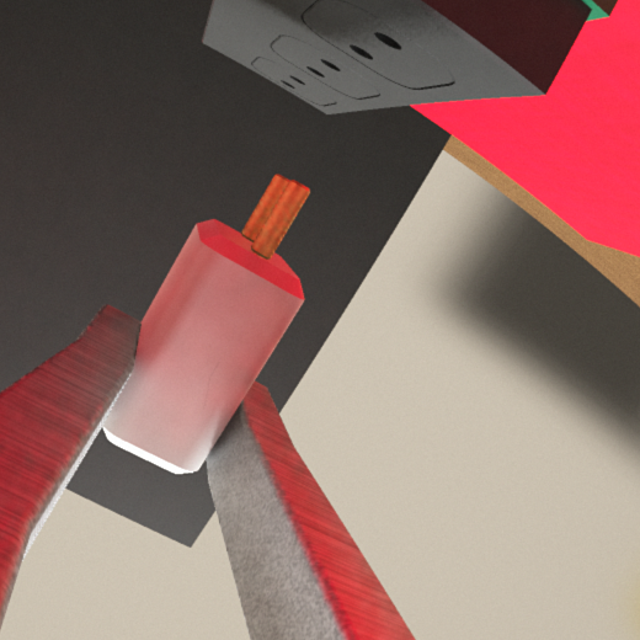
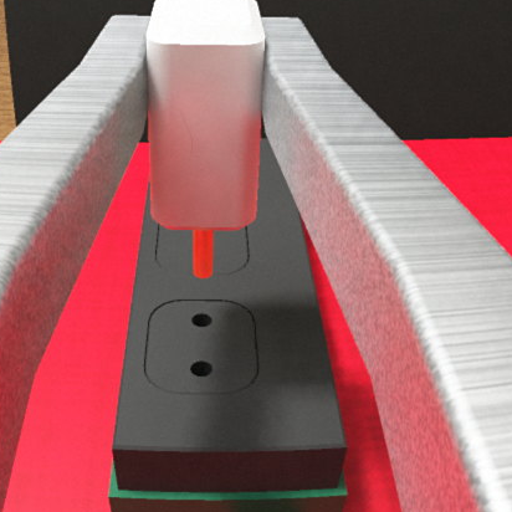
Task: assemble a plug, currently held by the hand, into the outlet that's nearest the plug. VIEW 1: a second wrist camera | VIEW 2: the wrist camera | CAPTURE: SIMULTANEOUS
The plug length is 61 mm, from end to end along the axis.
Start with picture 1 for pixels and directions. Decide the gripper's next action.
It's lined up and straight, so guide it straight in.
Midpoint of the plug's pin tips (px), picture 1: (292, 180)
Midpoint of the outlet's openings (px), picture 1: (373, 46)
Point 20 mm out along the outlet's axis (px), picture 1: (324, 129)
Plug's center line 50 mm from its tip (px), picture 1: (170, 388)
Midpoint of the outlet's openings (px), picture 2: (201, 343)
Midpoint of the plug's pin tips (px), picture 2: (203, 249)
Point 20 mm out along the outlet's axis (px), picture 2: (201, 287)
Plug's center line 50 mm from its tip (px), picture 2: (205, 54)
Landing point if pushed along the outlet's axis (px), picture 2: (202, 344)
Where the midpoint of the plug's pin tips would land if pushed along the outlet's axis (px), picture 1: (372, 46)
